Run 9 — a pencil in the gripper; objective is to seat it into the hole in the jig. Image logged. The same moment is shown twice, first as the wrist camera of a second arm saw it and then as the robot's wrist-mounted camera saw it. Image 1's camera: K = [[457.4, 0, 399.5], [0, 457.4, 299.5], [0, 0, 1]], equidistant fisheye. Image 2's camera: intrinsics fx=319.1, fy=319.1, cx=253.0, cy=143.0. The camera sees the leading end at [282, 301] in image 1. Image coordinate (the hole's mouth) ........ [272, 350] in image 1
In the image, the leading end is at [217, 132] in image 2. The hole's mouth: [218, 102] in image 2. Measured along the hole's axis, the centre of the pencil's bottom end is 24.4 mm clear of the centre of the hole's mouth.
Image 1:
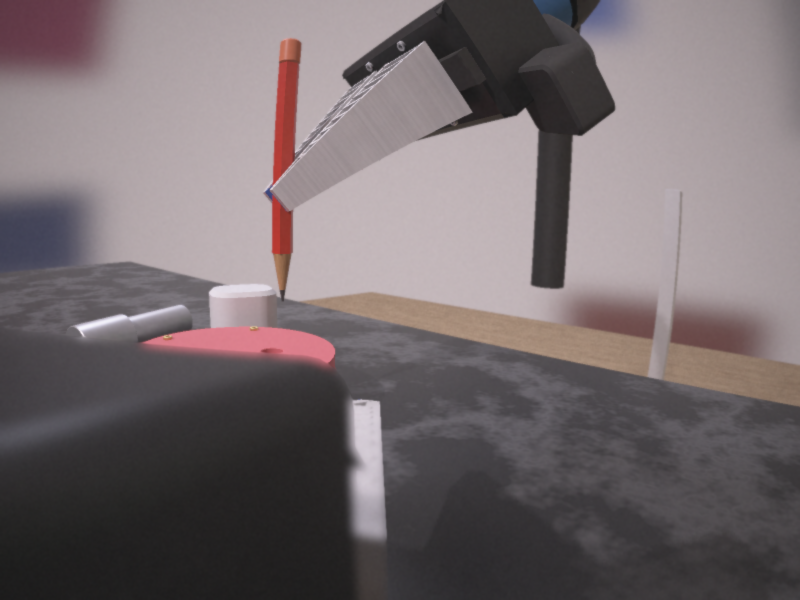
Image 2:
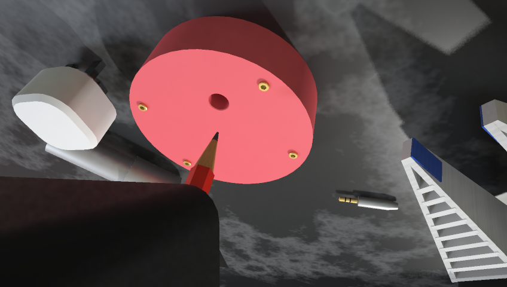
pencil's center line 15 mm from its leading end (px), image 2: [207, 159]
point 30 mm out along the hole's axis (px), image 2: [199, 148]
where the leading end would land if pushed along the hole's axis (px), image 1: [284, 354]
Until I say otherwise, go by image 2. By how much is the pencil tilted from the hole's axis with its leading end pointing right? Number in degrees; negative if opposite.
0.0
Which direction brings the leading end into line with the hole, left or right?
left
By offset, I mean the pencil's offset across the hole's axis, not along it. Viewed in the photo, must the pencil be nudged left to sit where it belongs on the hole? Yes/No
Yes
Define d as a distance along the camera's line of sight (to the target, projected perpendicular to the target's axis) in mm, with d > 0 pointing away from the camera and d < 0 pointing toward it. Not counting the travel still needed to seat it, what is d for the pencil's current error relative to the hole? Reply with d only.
-7.6
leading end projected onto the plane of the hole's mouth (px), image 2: [231, 95]
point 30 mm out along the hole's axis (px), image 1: [270, 286]
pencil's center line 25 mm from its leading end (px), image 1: [282, 244]
